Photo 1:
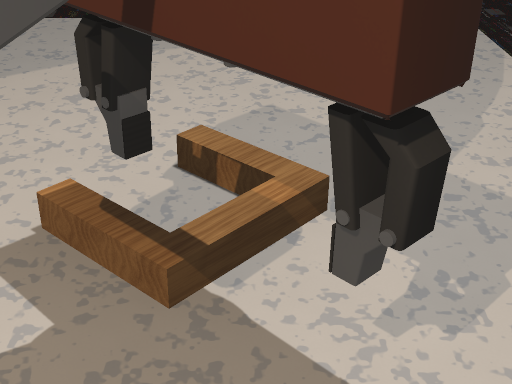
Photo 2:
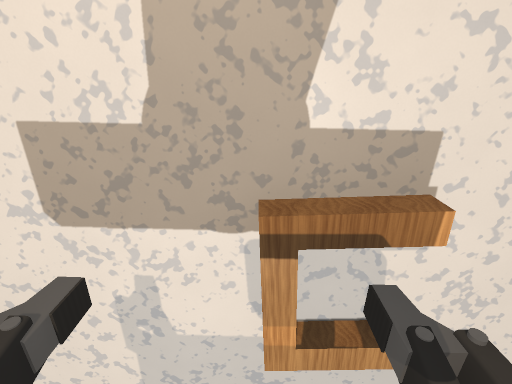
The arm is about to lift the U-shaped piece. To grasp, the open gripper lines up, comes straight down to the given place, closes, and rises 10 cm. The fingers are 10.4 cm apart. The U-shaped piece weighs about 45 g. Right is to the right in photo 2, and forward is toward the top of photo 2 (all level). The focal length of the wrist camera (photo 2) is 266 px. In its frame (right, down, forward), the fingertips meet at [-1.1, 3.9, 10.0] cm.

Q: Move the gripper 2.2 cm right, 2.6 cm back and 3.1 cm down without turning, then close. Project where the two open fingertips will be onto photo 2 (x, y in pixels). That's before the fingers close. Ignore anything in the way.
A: [177, 288] and [378, 293]

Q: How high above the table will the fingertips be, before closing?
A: 1.3 cm

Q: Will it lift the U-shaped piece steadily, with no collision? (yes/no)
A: yes

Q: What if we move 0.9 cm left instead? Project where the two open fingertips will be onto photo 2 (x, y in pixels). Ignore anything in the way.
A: [64, 291] and [341, 298]

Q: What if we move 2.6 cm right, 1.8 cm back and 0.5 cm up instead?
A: [159, 337] and [430, 344]
